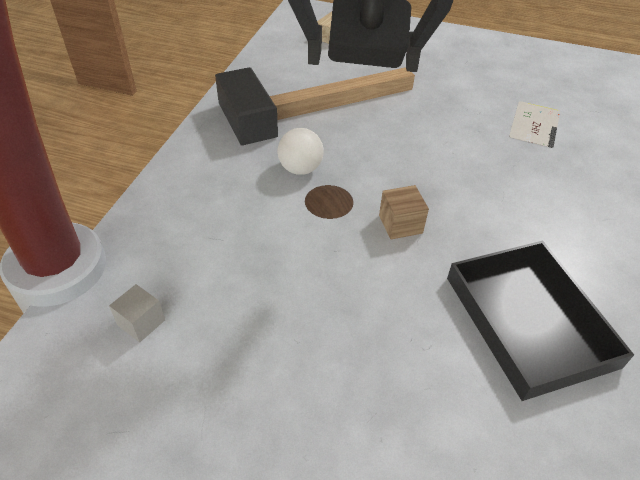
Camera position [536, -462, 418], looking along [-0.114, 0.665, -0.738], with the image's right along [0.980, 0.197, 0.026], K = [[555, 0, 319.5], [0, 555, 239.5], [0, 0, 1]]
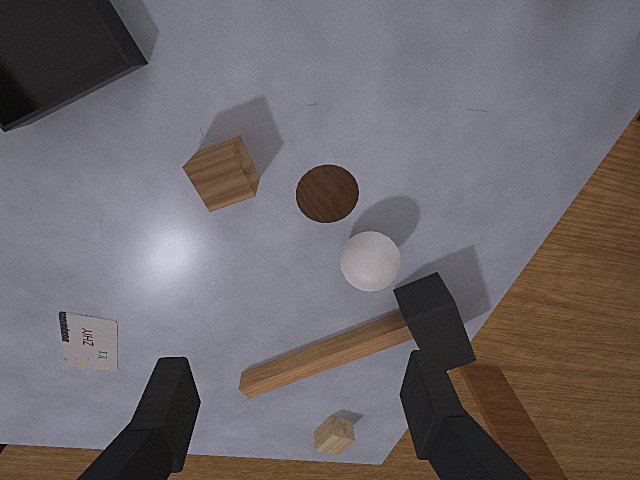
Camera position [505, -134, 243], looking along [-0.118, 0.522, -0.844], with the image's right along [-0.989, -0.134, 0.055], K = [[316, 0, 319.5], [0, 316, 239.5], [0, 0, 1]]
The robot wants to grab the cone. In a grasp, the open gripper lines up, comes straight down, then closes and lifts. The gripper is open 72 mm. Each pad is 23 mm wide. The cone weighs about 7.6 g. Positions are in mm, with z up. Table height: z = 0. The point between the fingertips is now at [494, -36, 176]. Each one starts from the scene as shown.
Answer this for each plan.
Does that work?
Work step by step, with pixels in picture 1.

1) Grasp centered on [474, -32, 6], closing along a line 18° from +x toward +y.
Open fingertips: [298, 202] and [365, 198]
Their height above the table: 6 mm
Way in: clear.
The fingers overlap it by 9 mm from their tips.
They meet a corner or a slope.
That's too steep for friction to hold.
Answer: No

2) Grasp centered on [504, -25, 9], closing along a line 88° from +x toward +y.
Open fingertips: [354, 221] and [366, 177]
Their height above the table: 9 mm
Way in: clear.
Between the pads: nothing. They close 6 mm short of it.
Answer: No
